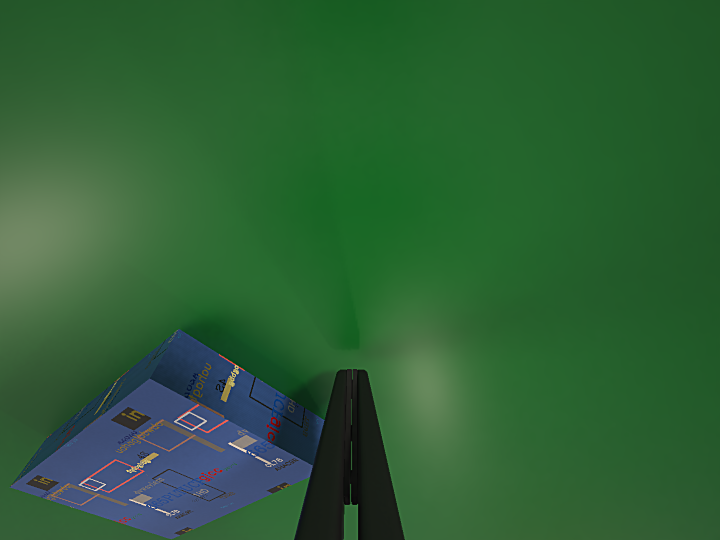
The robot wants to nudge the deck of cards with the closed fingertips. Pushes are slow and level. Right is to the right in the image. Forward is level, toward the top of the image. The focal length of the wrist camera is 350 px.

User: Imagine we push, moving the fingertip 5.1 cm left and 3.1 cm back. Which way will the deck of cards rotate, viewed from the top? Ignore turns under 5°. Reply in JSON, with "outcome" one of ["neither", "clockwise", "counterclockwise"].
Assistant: {"outcome": "neither"}
